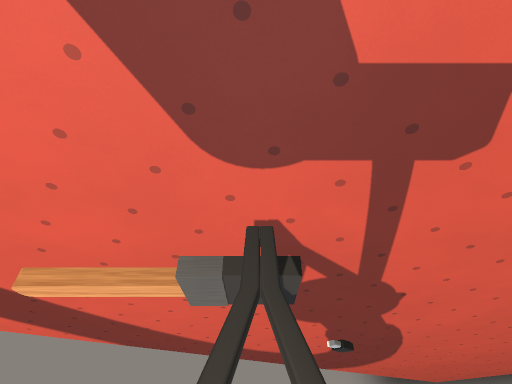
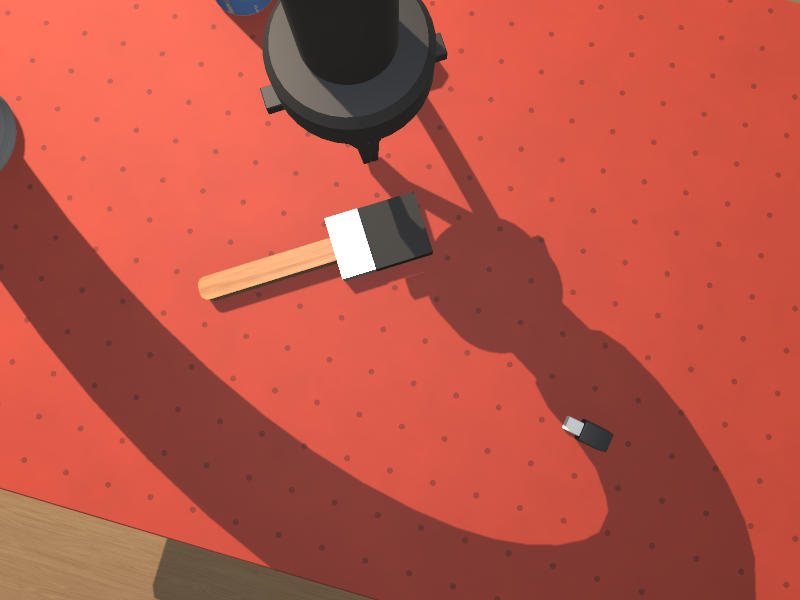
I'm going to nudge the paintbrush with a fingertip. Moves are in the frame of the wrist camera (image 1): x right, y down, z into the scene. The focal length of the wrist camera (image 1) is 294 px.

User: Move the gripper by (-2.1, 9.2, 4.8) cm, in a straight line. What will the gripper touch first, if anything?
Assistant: Nothing

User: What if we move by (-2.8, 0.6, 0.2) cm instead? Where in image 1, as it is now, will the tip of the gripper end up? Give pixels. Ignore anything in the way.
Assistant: (201, 245)

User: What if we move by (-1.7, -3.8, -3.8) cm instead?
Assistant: (211, 134)
